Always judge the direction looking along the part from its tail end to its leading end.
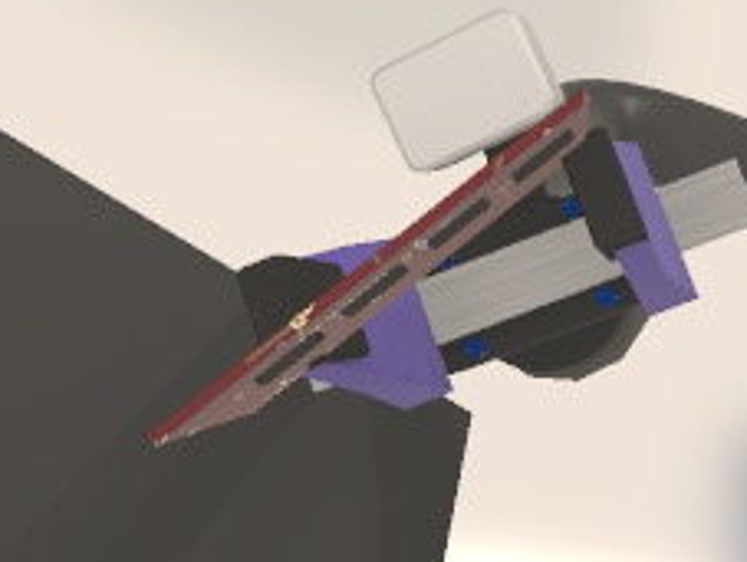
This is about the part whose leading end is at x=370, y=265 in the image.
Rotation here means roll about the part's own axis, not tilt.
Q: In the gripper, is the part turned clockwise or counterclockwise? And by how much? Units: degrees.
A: 18° clockwise
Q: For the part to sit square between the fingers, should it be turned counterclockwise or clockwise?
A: Counterclockwise
